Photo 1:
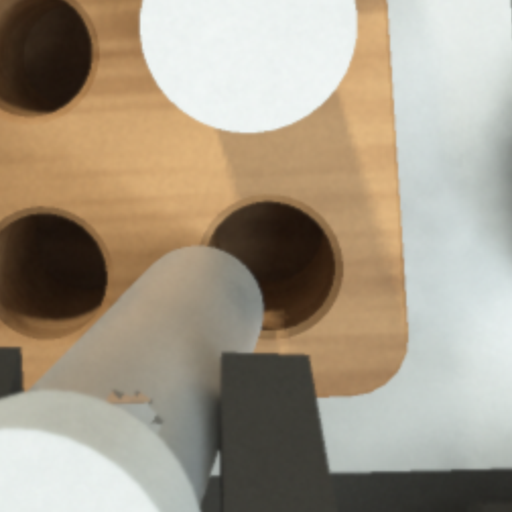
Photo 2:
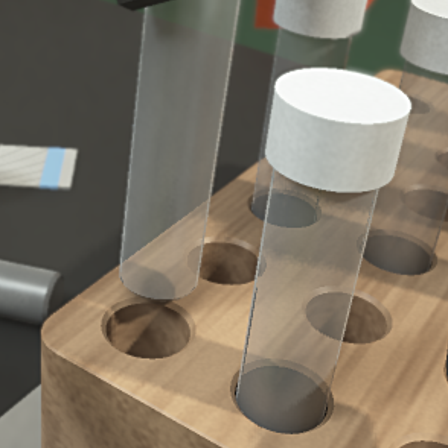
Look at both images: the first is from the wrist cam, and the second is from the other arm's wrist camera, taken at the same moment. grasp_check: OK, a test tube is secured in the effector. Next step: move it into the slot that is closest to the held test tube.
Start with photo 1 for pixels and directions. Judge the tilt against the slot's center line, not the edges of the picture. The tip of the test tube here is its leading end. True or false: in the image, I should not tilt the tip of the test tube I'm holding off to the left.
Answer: False

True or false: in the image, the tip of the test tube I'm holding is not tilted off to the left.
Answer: True

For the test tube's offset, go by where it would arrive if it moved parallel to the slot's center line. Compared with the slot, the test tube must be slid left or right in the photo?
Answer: Right

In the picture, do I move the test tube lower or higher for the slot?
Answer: Move it higher in the picture.
